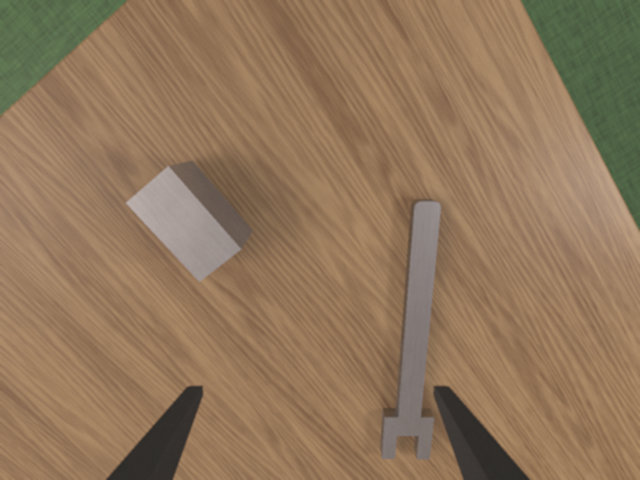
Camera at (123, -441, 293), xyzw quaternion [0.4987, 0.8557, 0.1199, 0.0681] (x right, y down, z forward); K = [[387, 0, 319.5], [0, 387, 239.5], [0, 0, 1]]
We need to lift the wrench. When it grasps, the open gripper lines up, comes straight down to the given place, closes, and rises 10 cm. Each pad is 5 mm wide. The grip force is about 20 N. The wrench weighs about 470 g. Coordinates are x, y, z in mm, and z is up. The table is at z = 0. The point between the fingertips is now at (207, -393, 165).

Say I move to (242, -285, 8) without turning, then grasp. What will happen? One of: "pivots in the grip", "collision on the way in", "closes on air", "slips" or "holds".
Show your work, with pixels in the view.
Open fingertips: (357, 353) and (463, 353)
Their height above the table: 8 mm
Way in: clear.
The fingers overlap it by 4 mm from their tips.
Width at the pads: 19 mm
Once gripped, the pads press on it head-on.
Weight: about 470 g
Center of mass: (413, 351), 1 mm horizontally from the middle of where it's gripped
The pads can hold that.
Answer: holds

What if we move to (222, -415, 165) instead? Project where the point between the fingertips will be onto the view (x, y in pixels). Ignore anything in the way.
(252, 394)

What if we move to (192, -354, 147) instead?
(414, 375)
